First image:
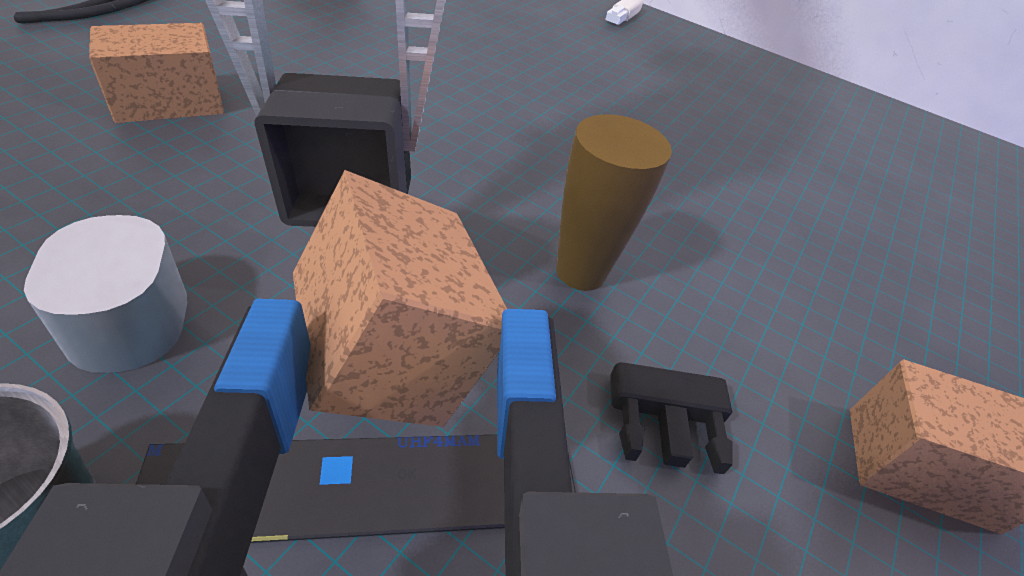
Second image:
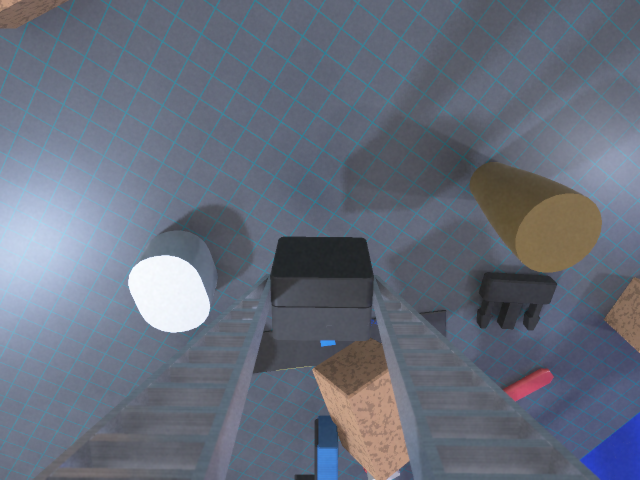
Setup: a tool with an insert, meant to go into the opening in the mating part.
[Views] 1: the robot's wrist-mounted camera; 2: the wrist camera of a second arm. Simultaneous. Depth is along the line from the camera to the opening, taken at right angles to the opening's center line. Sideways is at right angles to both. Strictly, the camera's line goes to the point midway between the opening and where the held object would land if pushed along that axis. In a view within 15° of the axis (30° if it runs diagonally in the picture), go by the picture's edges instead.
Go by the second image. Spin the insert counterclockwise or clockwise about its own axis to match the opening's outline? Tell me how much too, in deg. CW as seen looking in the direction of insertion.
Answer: Counterclockwise, 31°
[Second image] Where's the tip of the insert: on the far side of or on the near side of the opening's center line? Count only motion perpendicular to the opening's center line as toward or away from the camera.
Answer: Far side
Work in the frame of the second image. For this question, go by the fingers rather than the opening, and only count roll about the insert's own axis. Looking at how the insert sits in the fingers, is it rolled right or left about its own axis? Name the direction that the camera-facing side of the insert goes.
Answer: Right
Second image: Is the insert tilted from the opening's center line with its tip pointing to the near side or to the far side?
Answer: Far side
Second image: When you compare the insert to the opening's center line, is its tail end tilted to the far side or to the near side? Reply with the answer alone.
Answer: Near side
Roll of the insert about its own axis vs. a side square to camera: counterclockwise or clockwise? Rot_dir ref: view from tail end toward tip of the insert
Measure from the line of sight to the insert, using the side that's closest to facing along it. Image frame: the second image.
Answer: Clockwise
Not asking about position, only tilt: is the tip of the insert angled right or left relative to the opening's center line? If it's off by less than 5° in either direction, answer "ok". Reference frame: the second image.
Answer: Left
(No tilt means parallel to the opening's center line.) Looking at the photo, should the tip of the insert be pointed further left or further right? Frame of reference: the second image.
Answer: It should be pointed further right.
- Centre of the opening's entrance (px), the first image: [333, 177]
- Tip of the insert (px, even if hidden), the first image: [375, 240]
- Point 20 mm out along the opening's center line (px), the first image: [318, 218]
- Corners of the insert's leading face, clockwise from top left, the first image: [346, 172], [452, 213], [400, 296], [296, 269]
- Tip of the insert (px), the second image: [357, 362]
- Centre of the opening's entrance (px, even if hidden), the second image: [321, 313]
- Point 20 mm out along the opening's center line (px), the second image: [321, 351]
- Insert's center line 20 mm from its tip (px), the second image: [370, 397]
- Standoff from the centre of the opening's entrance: 26.9 mm
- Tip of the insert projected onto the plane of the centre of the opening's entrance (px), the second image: [360, 312]
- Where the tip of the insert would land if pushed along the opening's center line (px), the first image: [389, 183]
